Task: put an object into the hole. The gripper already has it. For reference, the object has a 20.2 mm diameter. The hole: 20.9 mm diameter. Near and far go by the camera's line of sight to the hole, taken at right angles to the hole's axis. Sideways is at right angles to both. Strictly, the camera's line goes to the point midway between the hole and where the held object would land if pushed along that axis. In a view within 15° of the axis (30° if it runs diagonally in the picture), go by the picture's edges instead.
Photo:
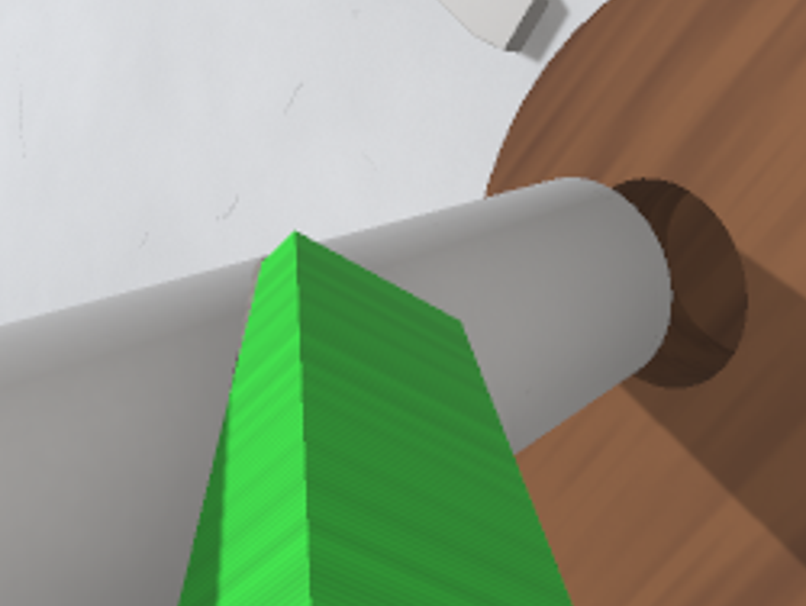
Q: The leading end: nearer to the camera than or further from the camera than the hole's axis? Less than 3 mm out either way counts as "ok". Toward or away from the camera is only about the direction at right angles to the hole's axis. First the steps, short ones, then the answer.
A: Leading end at (581, 276), hole at (655, 279)
Gap along the axis ≈ 7.1 mm
Pushed straight in, it lands at (616, 270)
Its miss has a component of 35.2 px further from the camera
Scale that way ≈ 7.76 px/mm
Offset = 35.2 / 7.76 = 4.5 mm
=> further
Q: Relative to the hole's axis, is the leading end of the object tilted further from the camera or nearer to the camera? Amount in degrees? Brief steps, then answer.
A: If it were straight, the object would be seen about 35° from end-on
It's seen about 31° from end-on
Its rear end leans 35 - 31 = 4° nearer to the camera, so its leading end points further from the camera
=> further, 4°
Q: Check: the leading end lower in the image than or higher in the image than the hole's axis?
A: higher
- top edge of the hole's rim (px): (630, 180)
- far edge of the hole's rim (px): (577, 293)
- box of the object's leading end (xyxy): [501, 178, 671, 380]
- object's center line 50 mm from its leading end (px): (222, 437)
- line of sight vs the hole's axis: 31°
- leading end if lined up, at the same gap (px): (620, 286)
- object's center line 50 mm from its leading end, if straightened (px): (177, 346)
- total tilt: 8°
